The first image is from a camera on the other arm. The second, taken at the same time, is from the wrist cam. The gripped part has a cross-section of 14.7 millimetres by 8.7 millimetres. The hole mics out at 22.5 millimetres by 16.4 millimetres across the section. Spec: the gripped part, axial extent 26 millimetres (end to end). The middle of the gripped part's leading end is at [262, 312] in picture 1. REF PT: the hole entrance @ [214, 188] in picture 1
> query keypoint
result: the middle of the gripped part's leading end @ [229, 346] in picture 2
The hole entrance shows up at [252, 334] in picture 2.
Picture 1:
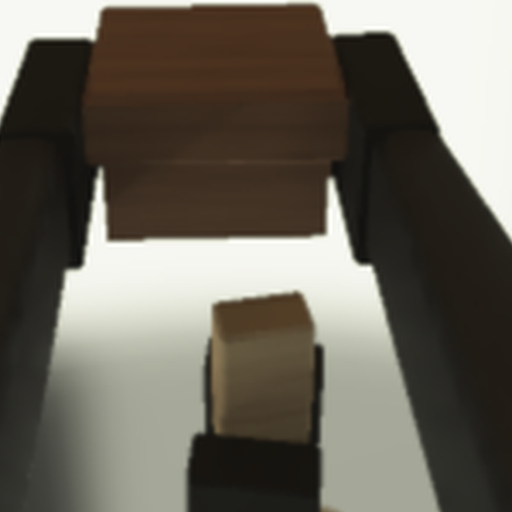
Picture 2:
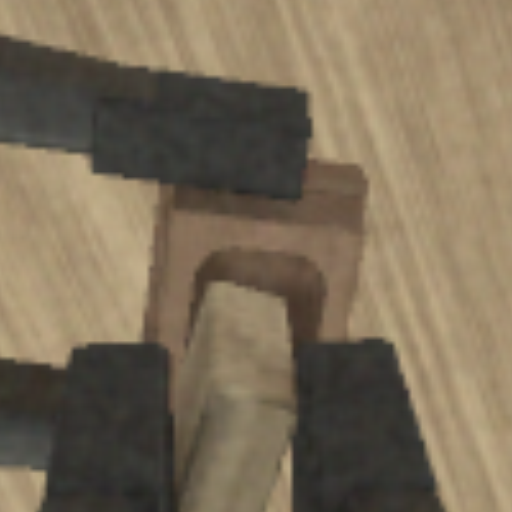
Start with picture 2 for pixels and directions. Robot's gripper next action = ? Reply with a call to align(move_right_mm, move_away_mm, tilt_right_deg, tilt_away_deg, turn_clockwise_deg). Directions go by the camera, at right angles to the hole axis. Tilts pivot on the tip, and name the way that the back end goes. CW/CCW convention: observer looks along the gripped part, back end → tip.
align(2.9, 7.9, 0, 0, -9)
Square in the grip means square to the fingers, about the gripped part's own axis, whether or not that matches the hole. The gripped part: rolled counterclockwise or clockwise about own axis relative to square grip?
clockwise
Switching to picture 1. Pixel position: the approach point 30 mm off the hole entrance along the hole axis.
[215, 339]
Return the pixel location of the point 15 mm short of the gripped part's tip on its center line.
[261, 383]
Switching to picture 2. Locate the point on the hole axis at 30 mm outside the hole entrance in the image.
[263, 452]
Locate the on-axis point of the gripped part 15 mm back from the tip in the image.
[232, 410]
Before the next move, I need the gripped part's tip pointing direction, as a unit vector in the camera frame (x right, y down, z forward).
[-0.01, -0.42, 0.91]
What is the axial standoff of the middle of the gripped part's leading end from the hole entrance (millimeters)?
20
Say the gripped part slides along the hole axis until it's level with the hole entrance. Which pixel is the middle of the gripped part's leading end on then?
[225, 277]
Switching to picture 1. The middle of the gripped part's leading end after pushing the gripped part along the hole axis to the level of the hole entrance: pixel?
[265, 206]
